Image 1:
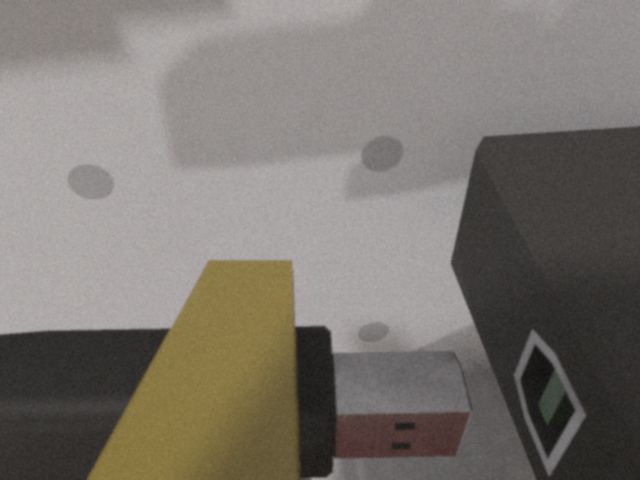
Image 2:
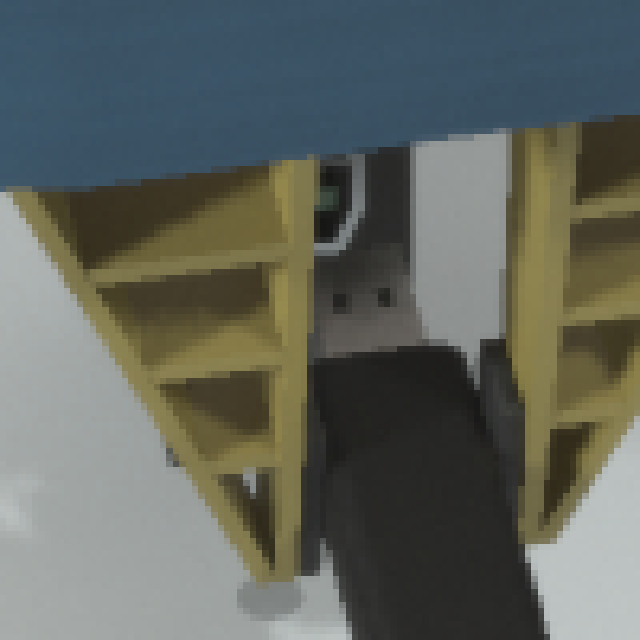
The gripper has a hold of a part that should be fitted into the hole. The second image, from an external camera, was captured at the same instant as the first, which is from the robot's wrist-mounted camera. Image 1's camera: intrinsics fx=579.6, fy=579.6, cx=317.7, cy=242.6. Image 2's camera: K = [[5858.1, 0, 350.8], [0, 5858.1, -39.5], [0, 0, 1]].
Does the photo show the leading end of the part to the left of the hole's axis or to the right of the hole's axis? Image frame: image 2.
right
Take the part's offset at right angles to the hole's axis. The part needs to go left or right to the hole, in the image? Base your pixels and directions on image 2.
Left
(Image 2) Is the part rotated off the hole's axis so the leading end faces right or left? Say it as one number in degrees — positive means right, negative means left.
+1
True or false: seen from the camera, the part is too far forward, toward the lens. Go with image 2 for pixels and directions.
False
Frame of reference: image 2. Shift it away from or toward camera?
Toward
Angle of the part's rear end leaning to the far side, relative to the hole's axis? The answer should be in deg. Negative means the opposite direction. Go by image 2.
+5
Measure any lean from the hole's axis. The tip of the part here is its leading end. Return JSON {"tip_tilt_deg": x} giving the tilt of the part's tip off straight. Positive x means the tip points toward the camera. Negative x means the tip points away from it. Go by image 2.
{"tip_tilt_deg": 5}
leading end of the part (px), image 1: (457, 399)
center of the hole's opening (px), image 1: (543, 397)
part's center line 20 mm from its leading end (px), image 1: (247, 403)
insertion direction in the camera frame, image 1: [0.99, -0.08, 0.08]
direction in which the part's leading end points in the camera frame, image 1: [1.00, -0.01, 0.02]
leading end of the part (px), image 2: (347, 281)
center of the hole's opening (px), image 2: (298, 208)
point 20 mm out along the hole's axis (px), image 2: (351, 374)
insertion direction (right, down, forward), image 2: [-0.21, -0.60, 0.77]
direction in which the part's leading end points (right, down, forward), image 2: [-0.21, -0.67, 0.71]
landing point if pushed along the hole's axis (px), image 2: (328, 224)
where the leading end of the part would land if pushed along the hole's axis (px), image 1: (528, 392)
